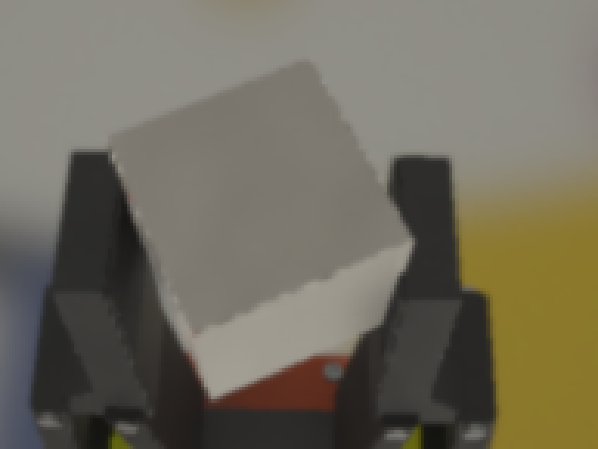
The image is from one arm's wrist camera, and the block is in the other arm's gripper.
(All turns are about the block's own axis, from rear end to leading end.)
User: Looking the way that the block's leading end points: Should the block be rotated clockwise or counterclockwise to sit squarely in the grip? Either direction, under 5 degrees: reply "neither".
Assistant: counterclockwise
